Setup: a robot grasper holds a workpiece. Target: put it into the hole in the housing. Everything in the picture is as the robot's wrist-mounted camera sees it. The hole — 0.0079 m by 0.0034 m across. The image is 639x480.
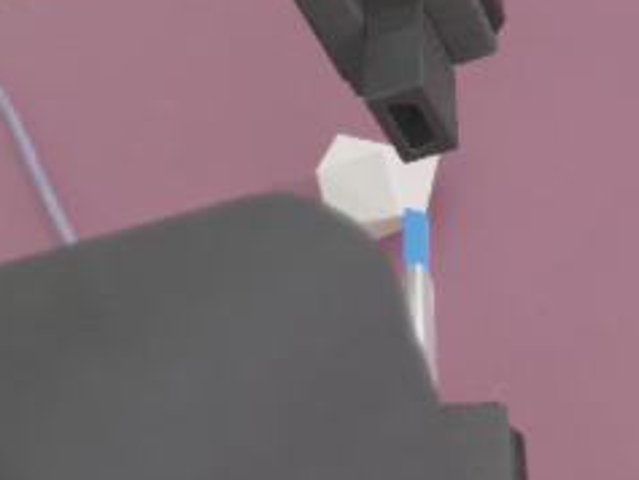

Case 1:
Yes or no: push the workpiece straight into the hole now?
No. Turn the workpiece 21° counterclockwise, as seen from its rear end. Then push it straight in.
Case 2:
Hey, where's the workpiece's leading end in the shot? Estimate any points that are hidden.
[416, 227]
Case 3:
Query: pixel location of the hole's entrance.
[412, 126]
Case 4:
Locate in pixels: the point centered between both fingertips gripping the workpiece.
[420, 431]
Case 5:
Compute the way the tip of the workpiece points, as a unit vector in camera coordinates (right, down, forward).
[0.00, -0.82, 0.58]
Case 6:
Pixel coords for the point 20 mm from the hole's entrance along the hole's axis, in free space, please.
[415, 268]
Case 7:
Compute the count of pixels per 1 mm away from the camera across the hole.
6.3
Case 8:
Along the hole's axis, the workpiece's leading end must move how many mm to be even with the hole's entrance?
14.3 mm
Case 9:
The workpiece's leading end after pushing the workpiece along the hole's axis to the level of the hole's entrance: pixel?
[414, 129]
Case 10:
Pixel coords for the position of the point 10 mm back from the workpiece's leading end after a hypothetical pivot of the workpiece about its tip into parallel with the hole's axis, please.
[418, 305]
